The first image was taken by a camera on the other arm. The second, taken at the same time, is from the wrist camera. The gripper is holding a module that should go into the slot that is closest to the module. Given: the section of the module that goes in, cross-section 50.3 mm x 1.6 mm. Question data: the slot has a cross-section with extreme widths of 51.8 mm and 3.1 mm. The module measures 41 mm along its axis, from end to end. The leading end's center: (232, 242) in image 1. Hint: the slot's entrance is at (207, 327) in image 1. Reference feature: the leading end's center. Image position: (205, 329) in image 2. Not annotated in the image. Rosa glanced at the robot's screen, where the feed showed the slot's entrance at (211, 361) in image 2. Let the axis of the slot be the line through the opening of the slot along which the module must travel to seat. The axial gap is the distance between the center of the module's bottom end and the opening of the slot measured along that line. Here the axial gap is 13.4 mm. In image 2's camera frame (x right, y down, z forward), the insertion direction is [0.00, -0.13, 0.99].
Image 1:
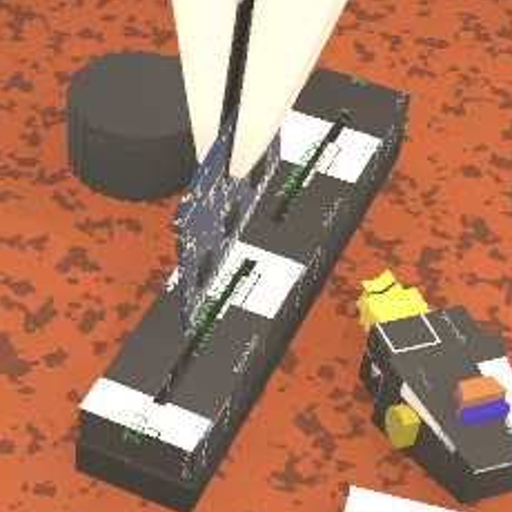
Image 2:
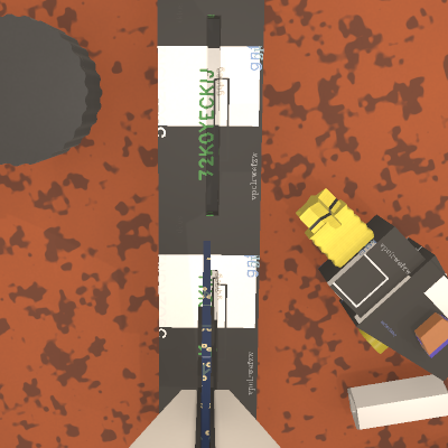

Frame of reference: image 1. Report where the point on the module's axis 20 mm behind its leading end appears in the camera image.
(232, 186)

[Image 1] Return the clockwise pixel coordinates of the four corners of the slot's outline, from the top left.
(245, 257), (257, 261), (164, 406), (151, 401)

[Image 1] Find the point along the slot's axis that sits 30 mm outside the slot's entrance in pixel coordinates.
(218, 225)

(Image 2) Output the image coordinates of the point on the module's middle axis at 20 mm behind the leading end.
(205, 385)

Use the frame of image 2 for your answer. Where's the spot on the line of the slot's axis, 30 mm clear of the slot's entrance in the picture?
(211, 420)

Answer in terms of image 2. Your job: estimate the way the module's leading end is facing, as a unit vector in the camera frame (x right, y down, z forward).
[0.00, -0.37, 0.93]

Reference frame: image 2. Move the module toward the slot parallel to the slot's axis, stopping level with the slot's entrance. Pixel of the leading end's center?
(206, 310)

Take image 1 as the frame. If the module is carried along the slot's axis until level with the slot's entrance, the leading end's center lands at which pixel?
(227, 286)

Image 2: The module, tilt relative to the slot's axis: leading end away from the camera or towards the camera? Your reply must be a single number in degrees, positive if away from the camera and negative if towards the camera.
-14.4

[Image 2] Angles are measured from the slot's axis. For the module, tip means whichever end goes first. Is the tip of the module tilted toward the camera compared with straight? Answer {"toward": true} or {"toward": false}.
{"toward": true}

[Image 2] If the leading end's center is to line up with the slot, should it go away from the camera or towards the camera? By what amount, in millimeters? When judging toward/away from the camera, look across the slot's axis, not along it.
14.8 mm away

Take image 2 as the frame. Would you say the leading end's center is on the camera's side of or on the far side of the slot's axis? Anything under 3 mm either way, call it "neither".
camera's side

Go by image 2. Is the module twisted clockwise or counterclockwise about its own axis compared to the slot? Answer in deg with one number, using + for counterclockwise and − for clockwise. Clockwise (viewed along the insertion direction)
-0.3

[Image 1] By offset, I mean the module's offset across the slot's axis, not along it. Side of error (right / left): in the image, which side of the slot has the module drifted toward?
Right

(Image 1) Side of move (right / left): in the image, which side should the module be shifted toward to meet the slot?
Left
